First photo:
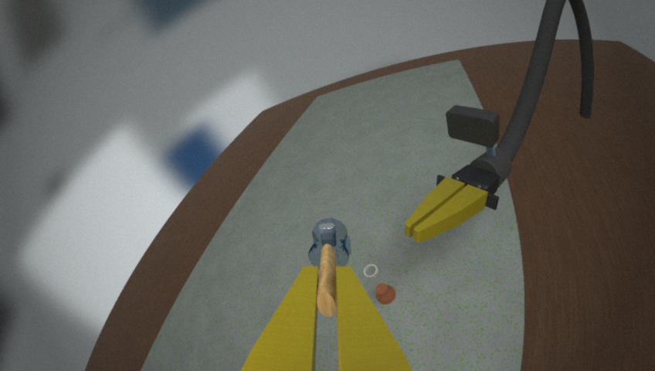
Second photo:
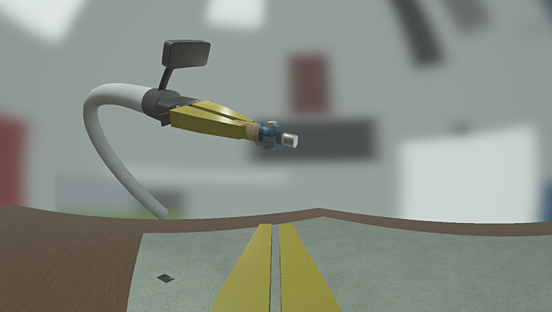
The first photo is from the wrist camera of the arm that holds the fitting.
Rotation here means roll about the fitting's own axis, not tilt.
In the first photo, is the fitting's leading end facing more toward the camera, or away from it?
Away
